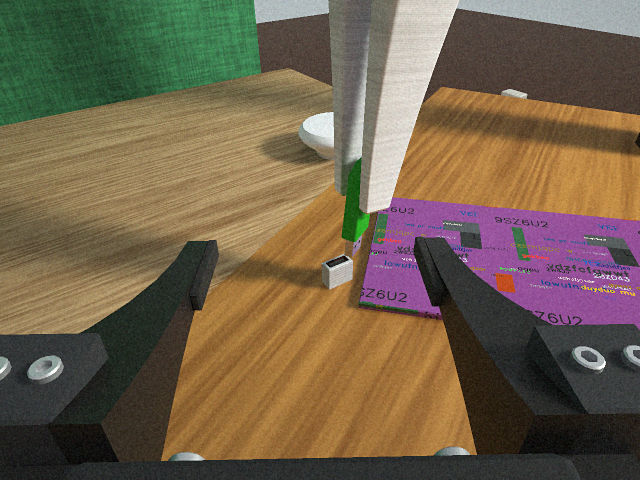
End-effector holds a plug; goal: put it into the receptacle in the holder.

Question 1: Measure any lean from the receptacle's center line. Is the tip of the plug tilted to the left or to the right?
The tip is tilted to the left.
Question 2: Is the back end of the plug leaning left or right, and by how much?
Right, 5°
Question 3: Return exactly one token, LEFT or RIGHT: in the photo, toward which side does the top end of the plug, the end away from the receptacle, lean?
RIGHT
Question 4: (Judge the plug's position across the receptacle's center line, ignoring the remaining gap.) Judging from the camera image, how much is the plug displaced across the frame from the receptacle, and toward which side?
8.0 mm toward the right
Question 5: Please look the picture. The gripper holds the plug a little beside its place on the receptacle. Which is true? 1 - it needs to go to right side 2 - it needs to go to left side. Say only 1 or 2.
2
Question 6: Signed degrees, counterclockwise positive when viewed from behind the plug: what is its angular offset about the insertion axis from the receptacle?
+31
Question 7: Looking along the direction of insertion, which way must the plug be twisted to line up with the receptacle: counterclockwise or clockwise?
clockwise
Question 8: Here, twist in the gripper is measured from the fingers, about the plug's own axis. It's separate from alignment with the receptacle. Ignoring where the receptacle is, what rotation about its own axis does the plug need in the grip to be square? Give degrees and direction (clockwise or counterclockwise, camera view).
31° clockwise
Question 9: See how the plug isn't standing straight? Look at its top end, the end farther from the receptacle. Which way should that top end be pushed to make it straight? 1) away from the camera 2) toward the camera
2
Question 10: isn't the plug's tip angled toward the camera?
yes
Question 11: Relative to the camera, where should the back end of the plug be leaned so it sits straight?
Toward the camera
